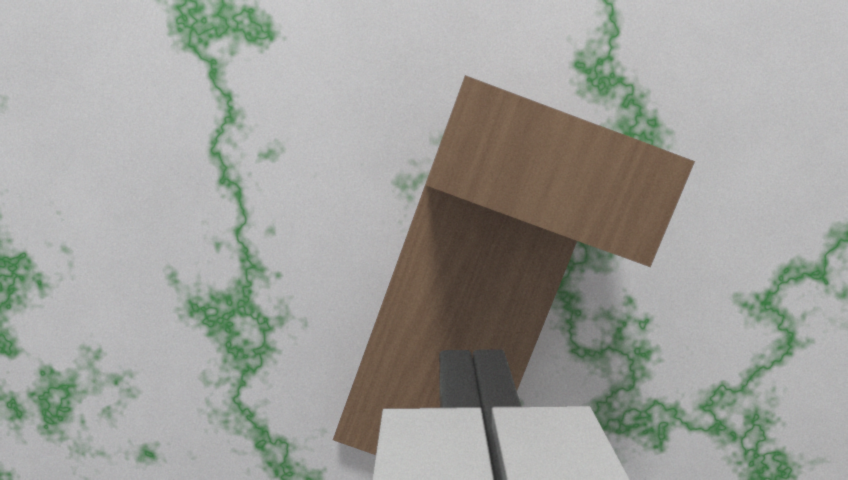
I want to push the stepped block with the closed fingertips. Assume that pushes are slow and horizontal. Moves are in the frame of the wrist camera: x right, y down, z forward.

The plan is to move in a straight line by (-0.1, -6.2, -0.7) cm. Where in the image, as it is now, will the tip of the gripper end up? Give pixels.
(468, 130)

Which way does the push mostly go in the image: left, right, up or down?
up

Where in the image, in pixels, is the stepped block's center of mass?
(496, 243)

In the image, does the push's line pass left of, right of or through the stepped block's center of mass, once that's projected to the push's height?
Left of it

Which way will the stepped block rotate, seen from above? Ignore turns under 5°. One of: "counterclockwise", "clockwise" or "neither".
clockwise
